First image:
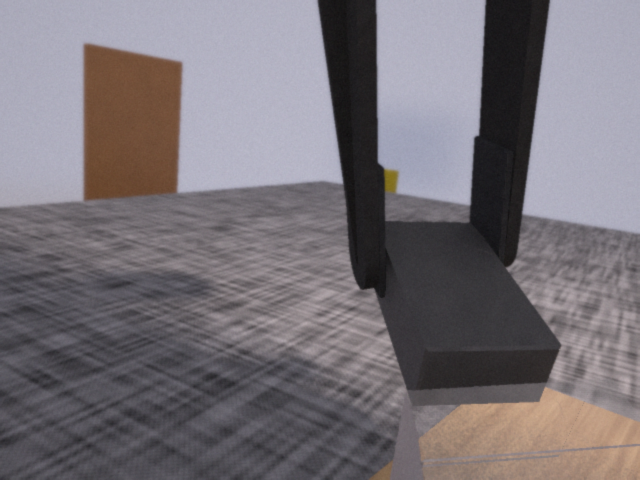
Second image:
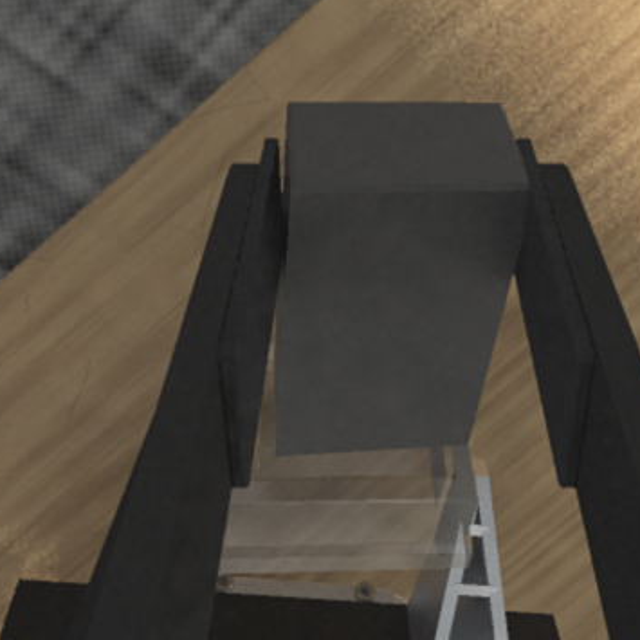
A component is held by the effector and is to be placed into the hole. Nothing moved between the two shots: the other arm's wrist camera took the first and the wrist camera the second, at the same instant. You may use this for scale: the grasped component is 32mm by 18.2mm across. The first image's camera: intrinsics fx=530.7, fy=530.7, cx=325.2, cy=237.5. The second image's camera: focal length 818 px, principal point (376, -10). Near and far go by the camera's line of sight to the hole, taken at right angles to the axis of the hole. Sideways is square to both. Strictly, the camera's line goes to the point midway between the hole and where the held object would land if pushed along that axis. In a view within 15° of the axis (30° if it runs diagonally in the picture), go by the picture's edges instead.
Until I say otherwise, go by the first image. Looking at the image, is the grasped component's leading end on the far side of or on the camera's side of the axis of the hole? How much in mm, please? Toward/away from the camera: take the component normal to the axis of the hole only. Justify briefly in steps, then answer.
The first image: tip at (486, 378), hole at (494, 429)
The second image: tip at (367, 401), hole at (351, 416)
Let g be the gap along the axis, d the offset away from the first image's camera, and s the offset to the right in the first image
s ≈ 2.9 mm
In the first image it looks 10.7 mm out along the axis: 0.85 g - 0.53 d + 0.01 s = 10.7
In the second image it looks 2.8 mm out along the axis: 0.48 g + 0.84 d - 0.24 s = 2.8
Solving: g = 11.2 mm, d = -2.2 mm
Answer: camera's side, 2.2 mm

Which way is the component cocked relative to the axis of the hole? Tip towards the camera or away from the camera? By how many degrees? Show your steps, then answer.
Tip at (486, 378)
50 mm back along its center line: (426, 260)
If it were straight, that would be at (428, 252)
The difference has a component of 6.4 px away from the camera
At about 2.51 px/mm, that's 6.4 / 2.51 = 2.5 mm
Its rear end leans asin(2.5 / 50) = 3° that way, so its tip points towards the camera
Answer: towards, 3°

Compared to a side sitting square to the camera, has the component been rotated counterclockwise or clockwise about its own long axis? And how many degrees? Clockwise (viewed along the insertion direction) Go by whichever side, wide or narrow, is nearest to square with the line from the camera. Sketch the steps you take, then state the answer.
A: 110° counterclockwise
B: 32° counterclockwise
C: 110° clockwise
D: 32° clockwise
Across its tip, its midline runs from (422, 379) to (548, 376)
Square to the camera, that would run from (426, 404) to (549, 350)
So it's rolled about 32° counterclockwise
Answer: B

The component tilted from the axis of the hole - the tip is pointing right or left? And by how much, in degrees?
right, 2°

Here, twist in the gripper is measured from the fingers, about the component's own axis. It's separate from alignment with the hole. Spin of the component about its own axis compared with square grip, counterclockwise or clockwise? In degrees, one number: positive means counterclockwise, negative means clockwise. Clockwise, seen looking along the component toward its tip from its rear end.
7

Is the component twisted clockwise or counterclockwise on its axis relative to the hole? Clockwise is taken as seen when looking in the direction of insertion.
counterclockwise

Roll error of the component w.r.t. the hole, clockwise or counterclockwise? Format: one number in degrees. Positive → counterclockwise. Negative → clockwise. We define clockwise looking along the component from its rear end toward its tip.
3
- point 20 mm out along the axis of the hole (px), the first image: (465, 360)
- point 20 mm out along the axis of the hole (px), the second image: (362, 353)
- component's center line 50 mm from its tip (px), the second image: (398, 189)
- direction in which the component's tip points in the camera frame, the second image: [-0.10, 0.86, 0.50]
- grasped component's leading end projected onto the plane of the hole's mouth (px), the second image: (361, 435)
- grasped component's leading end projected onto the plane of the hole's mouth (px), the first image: (505, 418)
